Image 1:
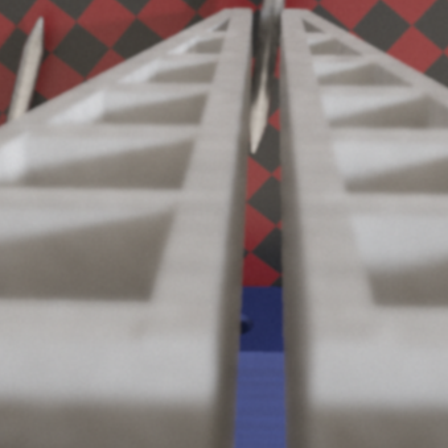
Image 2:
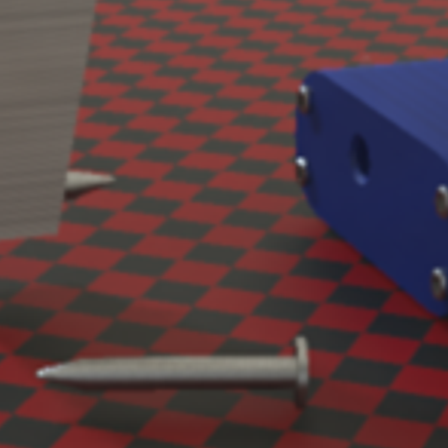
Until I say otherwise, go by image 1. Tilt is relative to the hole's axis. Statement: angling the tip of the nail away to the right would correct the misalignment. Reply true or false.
true

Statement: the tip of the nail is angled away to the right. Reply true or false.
false

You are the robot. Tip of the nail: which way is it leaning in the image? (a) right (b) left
b

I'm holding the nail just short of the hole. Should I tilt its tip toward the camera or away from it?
Away from the camera.

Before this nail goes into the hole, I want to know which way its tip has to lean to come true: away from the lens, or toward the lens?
Away from the lens

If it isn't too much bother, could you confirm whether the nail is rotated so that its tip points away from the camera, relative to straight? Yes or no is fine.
No

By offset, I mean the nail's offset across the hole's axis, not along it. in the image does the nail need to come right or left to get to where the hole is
left

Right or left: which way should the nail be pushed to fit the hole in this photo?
It should be pushed to the left.
